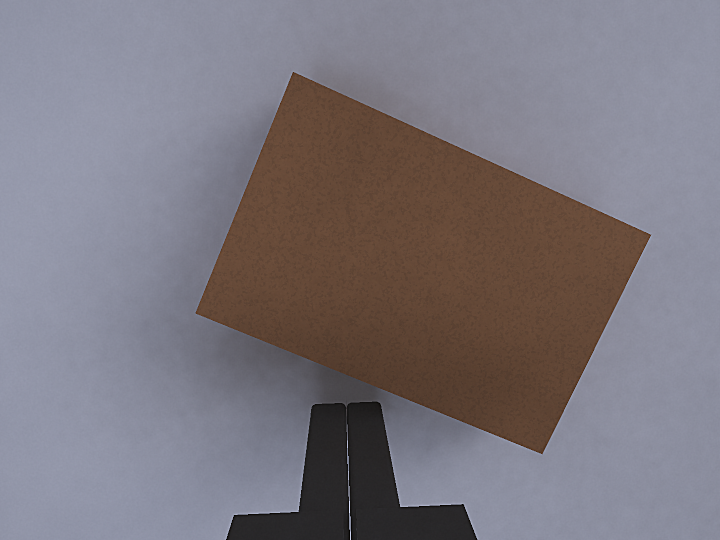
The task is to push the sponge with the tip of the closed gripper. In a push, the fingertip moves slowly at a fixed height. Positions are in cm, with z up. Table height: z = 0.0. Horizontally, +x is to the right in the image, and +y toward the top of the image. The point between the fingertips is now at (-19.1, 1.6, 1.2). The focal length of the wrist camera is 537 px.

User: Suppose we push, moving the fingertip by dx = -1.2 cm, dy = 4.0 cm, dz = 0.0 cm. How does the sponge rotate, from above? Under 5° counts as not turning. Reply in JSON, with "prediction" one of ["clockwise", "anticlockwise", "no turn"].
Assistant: {"prediction": "clockwise"}

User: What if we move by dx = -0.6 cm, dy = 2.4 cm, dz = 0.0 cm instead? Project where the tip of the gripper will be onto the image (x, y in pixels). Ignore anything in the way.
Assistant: (323, 344)

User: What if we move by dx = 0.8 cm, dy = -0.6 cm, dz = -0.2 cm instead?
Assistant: (375, 446)
